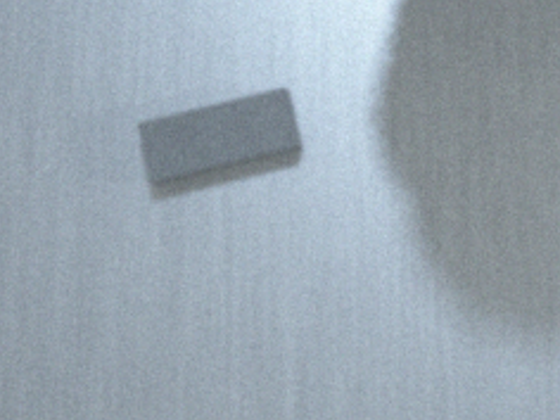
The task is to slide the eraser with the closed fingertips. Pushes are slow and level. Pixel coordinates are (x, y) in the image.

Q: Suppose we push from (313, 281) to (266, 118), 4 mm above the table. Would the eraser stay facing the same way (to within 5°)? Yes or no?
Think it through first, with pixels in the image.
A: In the image, it goes mostly up.
The center of mass is at (221, 136).
The push's line passes right of the center of mass.
Pushing up, right of the center of mass, turns it counterclockwise.
Answer: No
